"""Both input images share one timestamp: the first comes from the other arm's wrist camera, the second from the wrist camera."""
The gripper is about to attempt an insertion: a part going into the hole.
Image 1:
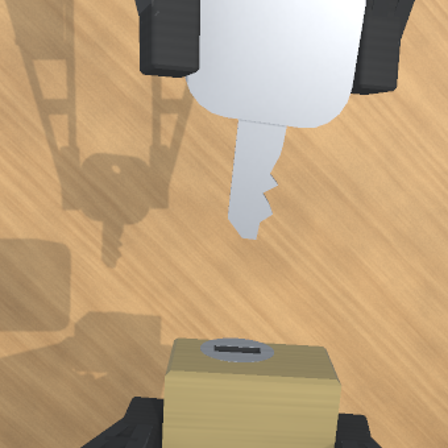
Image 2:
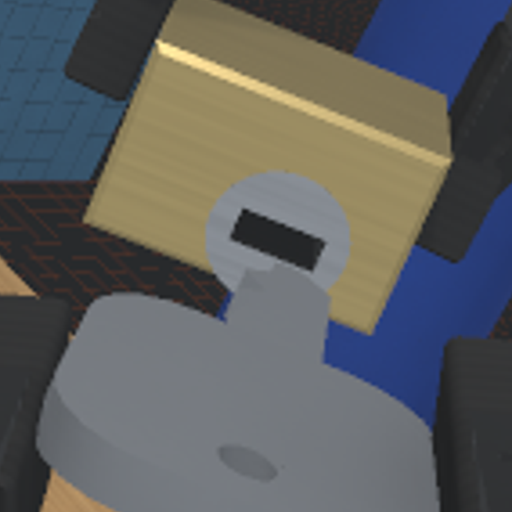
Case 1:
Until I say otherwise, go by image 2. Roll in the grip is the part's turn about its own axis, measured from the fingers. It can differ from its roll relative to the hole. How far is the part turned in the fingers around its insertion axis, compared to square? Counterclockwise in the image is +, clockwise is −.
-17.3°

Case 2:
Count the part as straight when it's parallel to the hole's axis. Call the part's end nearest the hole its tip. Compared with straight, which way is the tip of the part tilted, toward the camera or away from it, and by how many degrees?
Away from the camera, 4.0°

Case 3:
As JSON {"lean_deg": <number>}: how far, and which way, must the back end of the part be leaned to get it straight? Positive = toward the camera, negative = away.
{"lean_deg": -4.0}

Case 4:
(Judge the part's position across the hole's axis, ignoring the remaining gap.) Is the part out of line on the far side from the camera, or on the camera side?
On the camera side, 5.3 mm.

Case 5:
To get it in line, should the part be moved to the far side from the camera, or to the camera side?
To the far side from the camera, 5.3 mm.

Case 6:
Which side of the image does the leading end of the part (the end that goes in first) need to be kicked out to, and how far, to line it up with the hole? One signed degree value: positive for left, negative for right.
1.7°

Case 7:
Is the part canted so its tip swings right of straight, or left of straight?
Right

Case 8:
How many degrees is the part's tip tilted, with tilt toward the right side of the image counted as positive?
1.7°

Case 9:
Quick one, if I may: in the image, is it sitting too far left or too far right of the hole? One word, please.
right

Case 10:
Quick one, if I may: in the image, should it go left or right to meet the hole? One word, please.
left
